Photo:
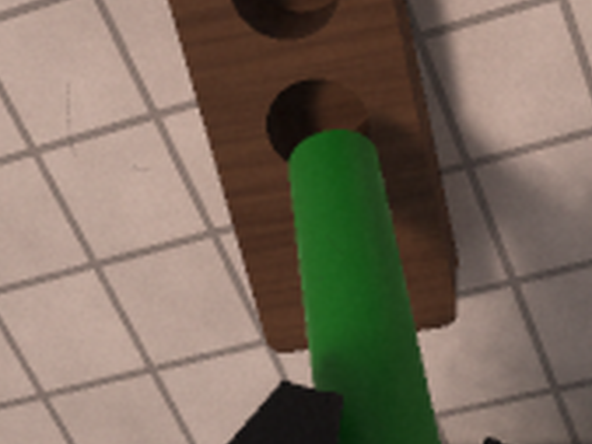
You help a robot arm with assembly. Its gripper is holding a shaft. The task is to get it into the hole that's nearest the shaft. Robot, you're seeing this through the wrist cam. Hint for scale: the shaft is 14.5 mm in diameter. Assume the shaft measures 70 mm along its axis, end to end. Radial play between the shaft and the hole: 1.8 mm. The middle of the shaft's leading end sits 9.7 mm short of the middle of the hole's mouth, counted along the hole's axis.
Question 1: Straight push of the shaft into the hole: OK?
Not yet. Tilt the shaft's back end 17 deg to the left and 14 deg nearer to the camera, pivoting on its tip. Shift the shaft 4 mm to the left. Then slide it straight in.
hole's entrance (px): [318, 126]
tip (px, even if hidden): [332, 157]
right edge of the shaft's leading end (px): [367, 159]
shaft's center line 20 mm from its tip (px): [348, 250]
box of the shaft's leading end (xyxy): [295, 130, 368, 183]
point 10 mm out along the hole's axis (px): [310, 152]
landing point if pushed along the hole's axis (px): [338, 132]
